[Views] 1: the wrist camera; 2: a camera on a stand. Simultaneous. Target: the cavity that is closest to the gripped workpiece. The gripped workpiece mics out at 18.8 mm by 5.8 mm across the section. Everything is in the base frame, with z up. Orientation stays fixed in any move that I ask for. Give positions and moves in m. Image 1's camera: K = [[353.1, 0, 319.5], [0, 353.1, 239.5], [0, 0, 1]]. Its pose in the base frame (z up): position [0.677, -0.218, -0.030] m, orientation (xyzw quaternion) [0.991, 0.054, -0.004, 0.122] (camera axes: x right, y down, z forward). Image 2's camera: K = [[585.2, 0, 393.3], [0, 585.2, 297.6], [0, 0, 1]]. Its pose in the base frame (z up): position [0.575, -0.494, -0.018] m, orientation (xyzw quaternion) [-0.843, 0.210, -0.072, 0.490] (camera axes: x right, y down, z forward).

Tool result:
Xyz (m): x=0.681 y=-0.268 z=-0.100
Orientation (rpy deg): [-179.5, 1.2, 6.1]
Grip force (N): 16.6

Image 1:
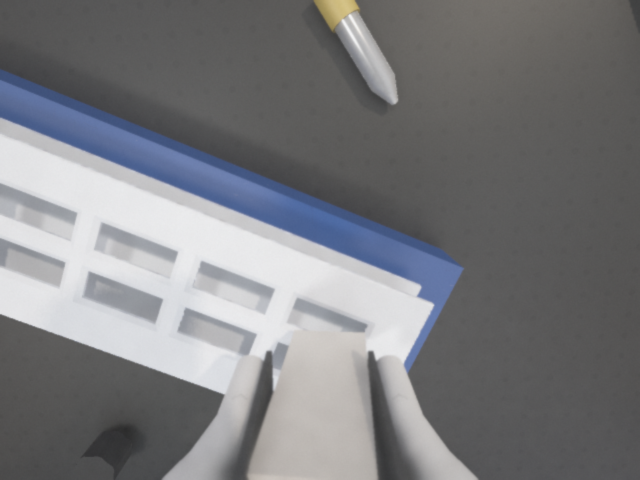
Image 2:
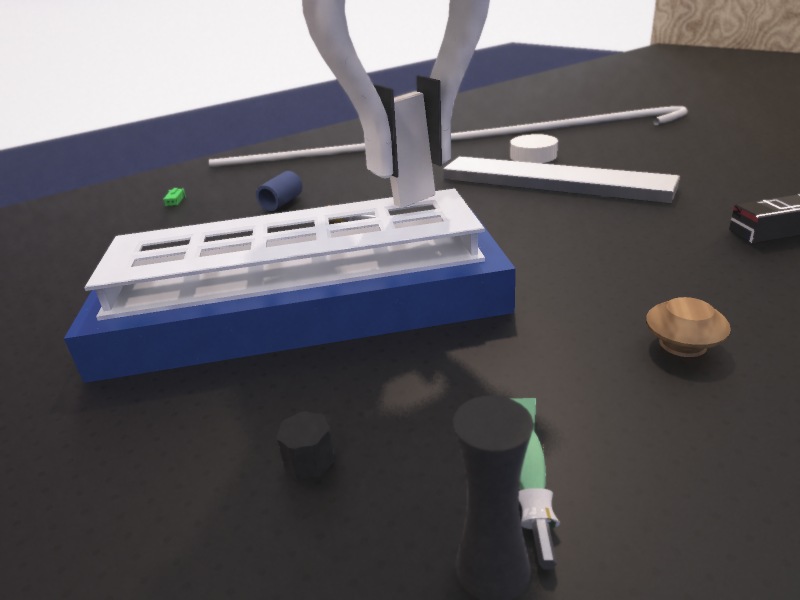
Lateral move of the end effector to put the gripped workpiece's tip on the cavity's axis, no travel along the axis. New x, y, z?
x=0.680 y=-0.266 z=-0.100
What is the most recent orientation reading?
[-179.5, 1.2, 6.1]
